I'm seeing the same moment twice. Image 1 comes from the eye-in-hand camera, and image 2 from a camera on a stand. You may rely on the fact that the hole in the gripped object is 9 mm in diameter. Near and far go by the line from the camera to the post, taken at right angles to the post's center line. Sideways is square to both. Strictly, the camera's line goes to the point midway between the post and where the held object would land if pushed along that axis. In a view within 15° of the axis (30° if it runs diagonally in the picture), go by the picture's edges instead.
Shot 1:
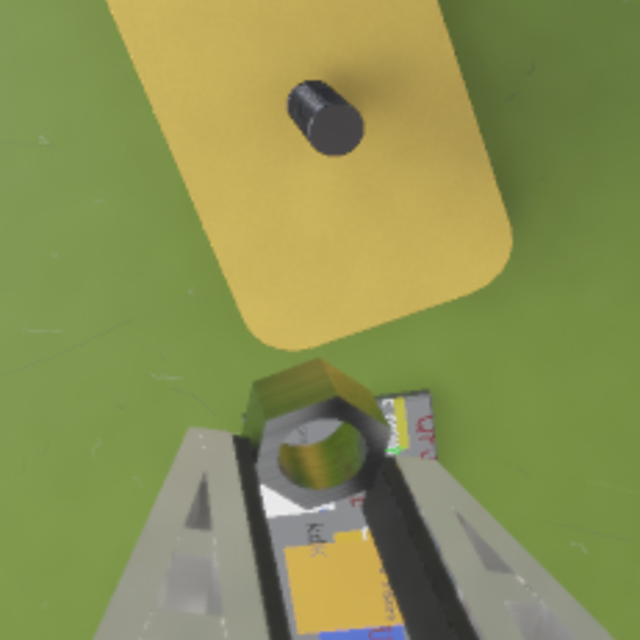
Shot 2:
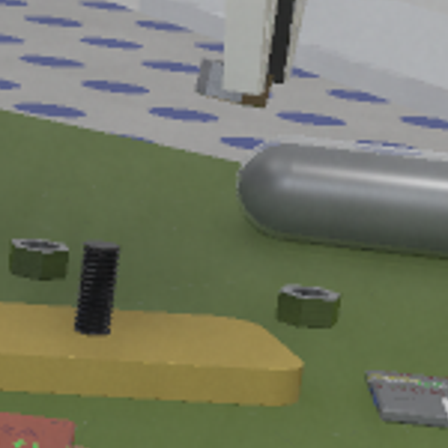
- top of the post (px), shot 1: (336, 130)
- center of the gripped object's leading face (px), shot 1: (303, 412)
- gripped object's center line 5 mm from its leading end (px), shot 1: (316, 443)
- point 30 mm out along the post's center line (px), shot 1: (400, 198)
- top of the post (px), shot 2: (102, 244)
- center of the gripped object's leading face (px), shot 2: (229, 100)
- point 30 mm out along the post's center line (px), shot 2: (119, 99)
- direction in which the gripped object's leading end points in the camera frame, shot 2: [-0.22, 0.95, 0.22]
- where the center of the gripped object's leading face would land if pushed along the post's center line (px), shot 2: (207, 269)
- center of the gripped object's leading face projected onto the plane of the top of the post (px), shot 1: (261, 283)

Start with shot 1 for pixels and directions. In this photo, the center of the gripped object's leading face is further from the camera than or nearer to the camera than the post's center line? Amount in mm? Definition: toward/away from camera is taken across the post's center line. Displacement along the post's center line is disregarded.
15.7 mm further

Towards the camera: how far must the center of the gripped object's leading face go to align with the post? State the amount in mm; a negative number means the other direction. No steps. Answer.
15.7

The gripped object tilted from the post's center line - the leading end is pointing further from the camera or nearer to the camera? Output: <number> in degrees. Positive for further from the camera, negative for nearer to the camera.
-7

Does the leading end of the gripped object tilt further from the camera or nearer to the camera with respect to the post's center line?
nearer

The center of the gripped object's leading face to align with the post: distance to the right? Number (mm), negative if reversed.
19.3

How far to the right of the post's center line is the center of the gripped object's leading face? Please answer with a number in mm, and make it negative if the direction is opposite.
-19.3

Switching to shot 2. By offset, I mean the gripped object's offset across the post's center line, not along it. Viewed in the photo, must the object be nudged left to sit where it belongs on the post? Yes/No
Yes
